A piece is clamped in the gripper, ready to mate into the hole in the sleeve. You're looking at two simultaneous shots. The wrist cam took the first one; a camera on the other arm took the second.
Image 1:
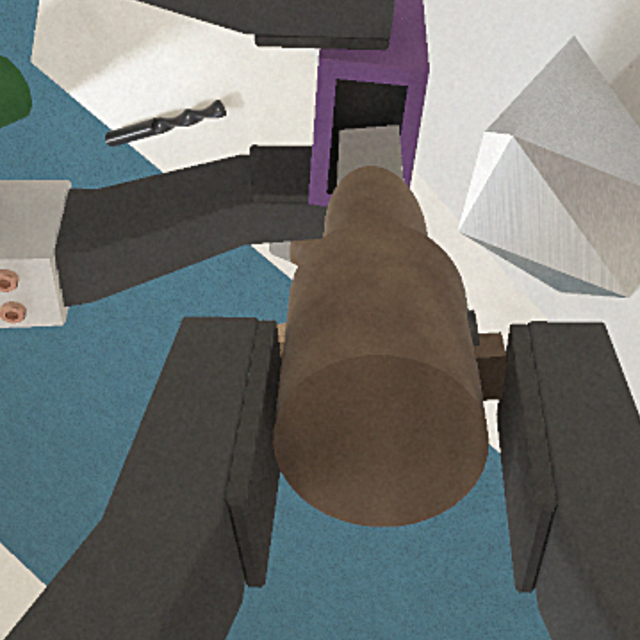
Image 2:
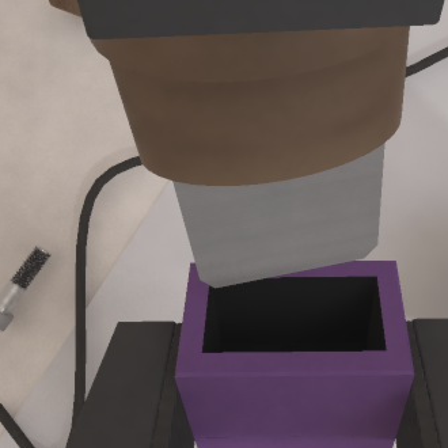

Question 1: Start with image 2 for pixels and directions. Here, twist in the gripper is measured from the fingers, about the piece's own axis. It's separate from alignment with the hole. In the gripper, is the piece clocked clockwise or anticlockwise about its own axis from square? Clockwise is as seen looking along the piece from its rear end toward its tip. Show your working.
Across its tip, its midline runs from (211, 263) to (355, 235)
Square in the fingers, that would run from (211, 258) to (356, 239)
So it's rolled about 5° anticlockwise
Answer: Anticlockwise
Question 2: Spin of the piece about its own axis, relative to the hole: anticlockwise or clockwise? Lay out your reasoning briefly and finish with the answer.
Across its tip, its midline runs from (211, 263) to (355, 235)
Matched to the hole, that would run from (211, 251) to (357, 245)
So it's rolled about 11° anticlockwise
Answer: Anticlockwise
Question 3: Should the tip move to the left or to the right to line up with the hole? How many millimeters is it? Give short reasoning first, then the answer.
Tip at (284, 248), hole at (293, 312)
Gap along the axis ≈ 11.0 mm
Pushed straight in, it lands at (285, 301)
Its miss has a component of 7.9 px to the left
Scale that way ≈ 7.58 px/mm
Offset = 7.9 / 7.58 = 1.0 mm
Answer: 1.0 mm right
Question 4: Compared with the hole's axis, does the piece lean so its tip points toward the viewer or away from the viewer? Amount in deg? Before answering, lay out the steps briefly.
If it were straight, the piece would be seen about 40° from end-on
It's seen about 41° from end-on
Its rear end leans 41 - 40 = 1° away from the viewer, so its tip points toward the viewer
Answer: 1° toward
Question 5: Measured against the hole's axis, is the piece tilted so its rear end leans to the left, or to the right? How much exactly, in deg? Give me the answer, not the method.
3° left
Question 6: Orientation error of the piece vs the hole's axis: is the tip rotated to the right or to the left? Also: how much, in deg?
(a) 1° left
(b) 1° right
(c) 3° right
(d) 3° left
c
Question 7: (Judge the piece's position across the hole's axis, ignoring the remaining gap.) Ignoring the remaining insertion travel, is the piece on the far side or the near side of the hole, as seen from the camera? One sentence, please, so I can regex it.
It is on the far side.
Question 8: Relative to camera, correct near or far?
Near
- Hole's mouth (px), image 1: (365, 142)
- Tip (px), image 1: (375, 176)
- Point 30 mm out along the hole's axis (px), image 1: (360, 260)
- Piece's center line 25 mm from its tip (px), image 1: (377, 279)
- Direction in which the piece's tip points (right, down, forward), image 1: [-0.02, -0.58, 0.81]
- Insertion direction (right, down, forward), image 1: [0.00, -0.62, 0.79]
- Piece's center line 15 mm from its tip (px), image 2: (274, 152)
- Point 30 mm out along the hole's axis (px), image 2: (291, 134)
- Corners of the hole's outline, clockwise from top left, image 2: (209, 277), (377, 276), (386, 351), (201, 352)
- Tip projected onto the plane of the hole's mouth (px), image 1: (376, 138)
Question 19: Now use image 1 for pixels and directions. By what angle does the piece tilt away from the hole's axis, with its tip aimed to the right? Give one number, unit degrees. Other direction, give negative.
-1
